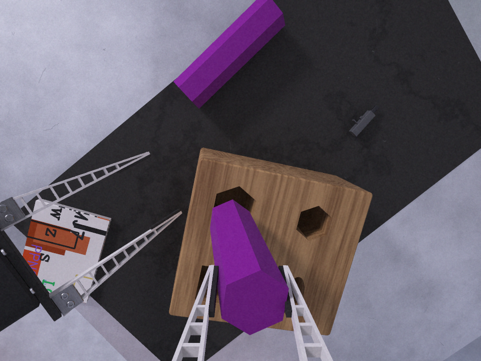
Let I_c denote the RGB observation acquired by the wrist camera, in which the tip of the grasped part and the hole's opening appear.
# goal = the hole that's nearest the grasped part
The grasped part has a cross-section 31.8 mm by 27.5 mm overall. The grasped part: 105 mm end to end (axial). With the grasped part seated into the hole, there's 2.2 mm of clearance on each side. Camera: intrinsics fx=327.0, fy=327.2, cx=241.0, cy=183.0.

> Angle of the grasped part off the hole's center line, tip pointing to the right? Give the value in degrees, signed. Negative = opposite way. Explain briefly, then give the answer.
Tip at (229, 219)
50 mm back along its center line: (238, 248)
If it were straight, that would be at (235, 247)
The difference has a component of 2.1 px to the right
At about 1.69 px/mm, that's 2.1 / 1.69 = 1.2 mm
Its tail end leans asin(1.2 / 50) = 1° that way, so its tip points to the left
Final answer: -1
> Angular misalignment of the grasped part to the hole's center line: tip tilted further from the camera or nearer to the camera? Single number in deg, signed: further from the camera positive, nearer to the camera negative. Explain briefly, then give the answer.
If it were straight, the grasped part would be seen about 19° from end-on
It's seen about 21° from end-on
Its tail end leans 21 - 19 = 2° further from the camera, so its tip points nearer to the camera
Final answer: -2
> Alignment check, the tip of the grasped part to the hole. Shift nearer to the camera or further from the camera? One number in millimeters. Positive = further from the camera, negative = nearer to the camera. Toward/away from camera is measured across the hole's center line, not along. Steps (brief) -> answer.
Tip at (229, 219), hole at (234, 208)
Gap along the axis ≈ 13.2 mm
Pushed straight in, it lands at (228, 214)
Its miss has a component of 3.9 px further from the camera
Scale that way ≈ 1.22 px/mm
Offset = 3.9 / 1.22 = 3.2 mm
Final answer: -3.2
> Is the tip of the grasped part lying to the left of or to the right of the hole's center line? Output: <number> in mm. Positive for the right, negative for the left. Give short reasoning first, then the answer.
Tip at (229, 219), hole at (234, 208)
Gap along the axis ≈ 13.2 mm
Pushed straight in, it lands at (228, 214)
Its miss has a component of 7.0 px to the left
Scale that way ≈ 1.28 px/mm
Offset = 7.0 / 1.28 = 5.5 mm
Final answer: -5.5
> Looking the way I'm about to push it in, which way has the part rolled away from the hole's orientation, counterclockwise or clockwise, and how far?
Counterclockwise, 5°.
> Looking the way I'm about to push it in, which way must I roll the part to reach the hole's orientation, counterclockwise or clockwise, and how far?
Clockwise, 5°.
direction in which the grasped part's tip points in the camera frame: [-0.14, -0.24, 0.96]
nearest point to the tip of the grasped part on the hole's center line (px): (235, 214)
